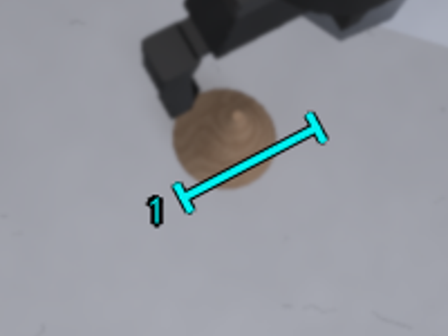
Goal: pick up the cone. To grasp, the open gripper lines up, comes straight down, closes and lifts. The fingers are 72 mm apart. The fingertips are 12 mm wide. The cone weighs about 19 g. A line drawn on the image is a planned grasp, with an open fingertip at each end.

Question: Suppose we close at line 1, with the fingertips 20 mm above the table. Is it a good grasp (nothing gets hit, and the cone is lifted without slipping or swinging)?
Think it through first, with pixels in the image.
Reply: Open fingertips: [183, 197] and [316, 127]
Way in: clear.
The fingers overlap it by 5 mm from their tips.
They meet a corner or a slope.
That's too steep for friction to hold.
Answer: No
